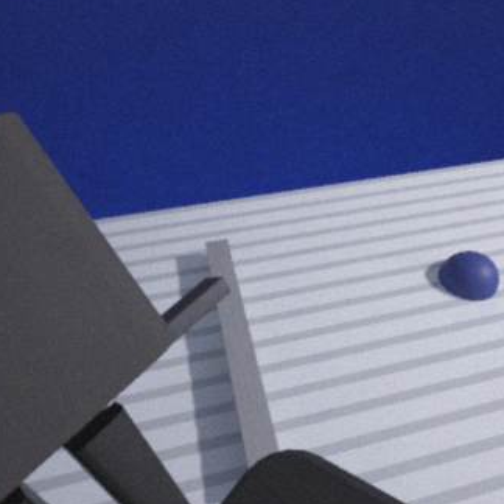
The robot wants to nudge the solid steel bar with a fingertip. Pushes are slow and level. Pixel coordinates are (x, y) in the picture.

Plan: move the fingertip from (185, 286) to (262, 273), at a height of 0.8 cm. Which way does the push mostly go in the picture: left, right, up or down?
right

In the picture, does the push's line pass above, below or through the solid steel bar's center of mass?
Above it

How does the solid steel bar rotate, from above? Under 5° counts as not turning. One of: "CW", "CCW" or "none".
CW
